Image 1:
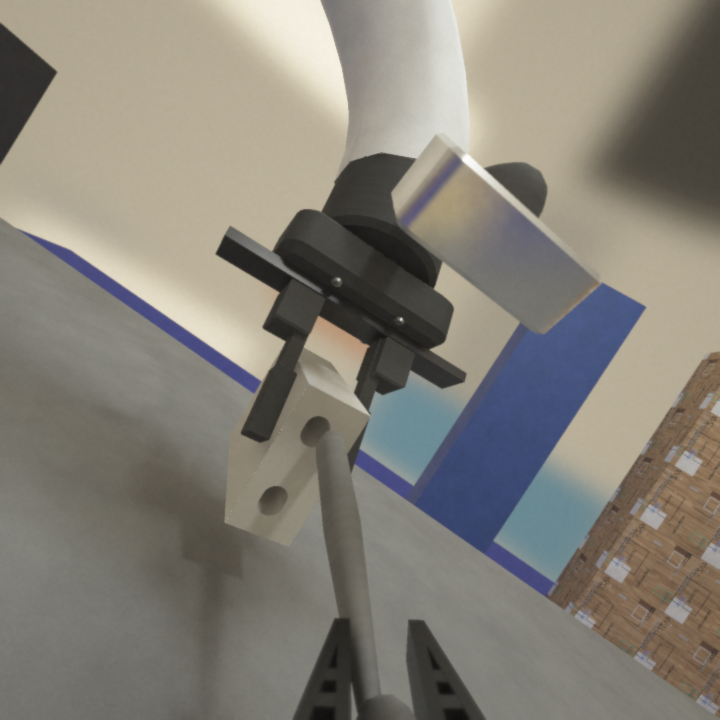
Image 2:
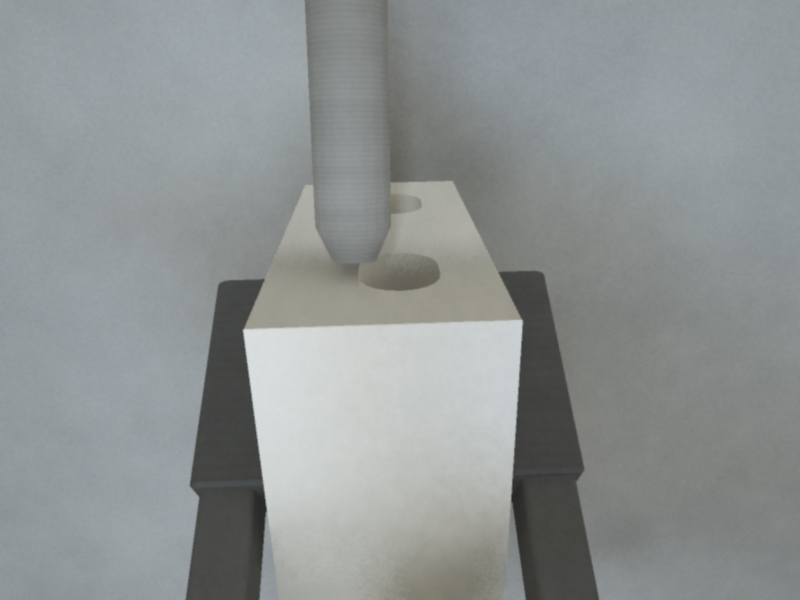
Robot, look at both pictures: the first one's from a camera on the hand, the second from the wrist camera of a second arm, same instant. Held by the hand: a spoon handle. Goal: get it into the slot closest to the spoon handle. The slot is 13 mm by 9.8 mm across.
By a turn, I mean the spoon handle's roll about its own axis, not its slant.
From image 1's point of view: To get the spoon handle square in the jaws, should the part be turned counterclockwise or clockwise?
Counterclockwise
